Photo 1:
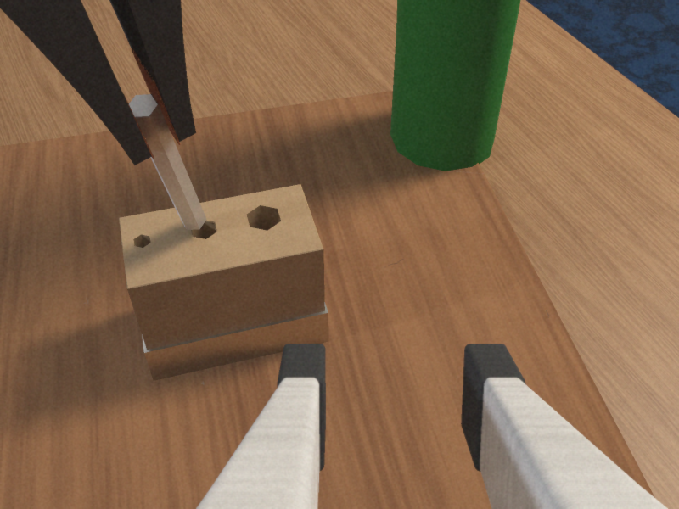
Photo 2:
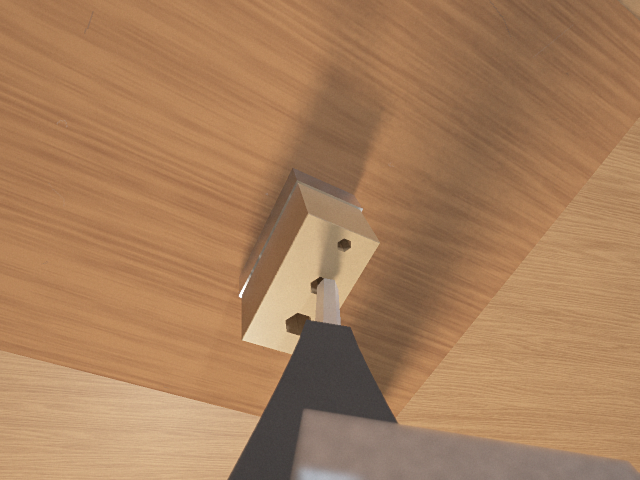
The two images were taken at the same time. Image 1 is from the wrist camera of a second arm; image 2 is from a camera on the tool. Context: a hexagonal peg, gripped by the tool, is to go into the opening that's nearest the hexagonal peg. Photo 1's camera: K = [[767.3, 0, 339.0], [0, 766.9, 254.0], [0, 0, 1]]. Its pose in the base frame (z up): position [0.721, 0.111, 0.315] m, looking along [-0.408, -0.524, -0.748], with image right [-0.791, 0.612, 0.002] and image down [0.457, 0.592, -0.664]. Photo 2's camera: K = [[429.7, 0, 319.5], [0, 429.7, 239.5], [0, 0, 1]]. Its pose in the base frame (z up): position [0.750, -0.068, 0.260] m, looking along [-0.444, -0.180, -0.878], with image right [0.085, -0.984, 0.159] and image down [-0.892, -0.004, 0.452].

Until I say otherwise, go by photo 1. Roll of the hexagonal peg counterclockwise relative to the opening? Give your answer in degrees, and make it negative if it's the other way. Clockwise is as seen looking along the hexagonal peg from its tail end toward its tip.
17

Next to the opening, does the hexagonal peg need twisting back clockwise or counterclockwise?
clockwise

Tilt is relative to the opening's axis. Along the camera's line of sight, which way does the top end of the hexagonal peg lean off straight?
Toward the camera

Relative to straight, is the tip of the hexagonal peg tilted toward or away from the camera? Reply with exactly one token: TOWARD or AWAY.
AWAY

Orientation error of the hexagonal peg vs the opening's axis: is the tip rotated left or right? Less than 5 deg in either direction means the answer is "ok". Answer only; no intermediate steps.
Right

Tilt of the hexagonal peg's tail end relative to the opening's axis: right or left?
Left

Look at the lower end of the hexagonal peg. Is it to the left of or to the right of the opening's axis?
Left

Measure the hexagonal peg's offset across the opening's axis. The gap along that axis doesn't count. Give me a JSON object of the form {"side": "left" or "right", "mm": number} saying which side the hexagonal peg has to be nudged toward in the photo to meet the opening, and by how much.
{"side": "right", "mm": 3}

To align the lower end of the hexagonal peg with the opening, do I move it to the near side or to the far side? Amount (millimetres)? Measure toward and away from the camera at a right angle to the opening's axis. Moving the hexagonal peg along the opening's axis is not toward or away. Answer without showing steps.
Near side, 2 mm

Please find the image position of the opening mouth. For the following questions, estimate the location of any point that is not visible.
(203,229)

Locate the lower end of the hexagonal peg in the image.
(194,220)

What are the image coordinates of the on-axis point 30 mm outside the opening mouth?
(194,179)

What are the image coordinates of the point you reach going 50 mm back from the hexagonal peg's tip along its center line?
(166,158)

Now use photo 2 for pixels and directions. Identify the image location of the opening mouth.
(320,286)

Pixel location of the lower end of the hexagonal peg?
(327,287)

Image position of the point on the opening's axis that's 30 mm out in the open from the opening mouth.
(330,320)

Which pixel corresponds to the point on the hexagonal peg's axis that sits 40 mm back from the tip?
(327,320)

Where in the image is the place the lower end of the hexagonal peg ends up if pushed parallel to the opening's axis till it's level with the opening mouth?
(326,282)

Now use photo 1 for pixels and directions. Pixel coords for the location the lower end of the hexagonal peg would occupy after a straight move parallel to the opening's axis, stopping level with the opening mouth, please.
(195,227)
